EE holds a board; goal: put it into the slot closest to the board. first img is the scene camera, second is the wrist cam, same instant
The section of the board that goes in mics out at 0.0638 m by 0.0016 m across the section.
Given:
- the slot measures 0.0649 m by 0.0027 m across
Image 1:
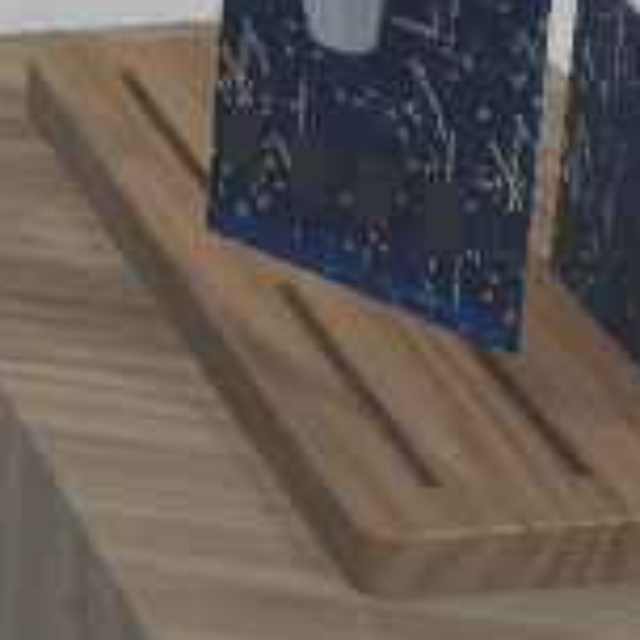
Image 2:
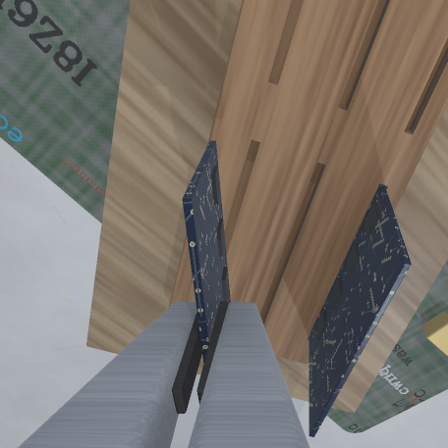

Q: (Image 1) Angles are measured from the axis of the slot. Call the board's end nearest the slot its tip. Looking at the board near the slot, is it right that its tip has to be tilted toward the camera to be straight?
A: No
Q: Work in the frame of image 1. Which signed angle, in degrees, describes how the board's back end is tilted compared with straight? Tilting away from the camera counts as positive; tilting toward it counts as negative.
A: +8°
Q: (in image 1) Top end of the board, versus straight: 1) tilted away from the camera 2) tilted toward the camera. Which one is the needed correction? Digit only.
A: 2
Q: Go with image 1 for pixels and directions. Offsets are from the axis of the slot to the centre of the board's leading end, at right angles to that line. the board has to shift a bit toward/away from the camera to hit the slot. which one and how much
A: toward, 1.8 mm
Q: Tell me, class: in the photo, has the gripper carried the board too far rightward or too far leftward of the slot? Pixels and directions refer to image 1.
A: It has carried it too far leftward.
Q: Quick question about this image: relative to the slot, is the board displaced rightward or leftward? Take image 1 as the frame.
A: It's displaced leftward.
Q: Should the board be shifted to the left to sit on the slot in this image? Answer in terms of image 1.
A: No
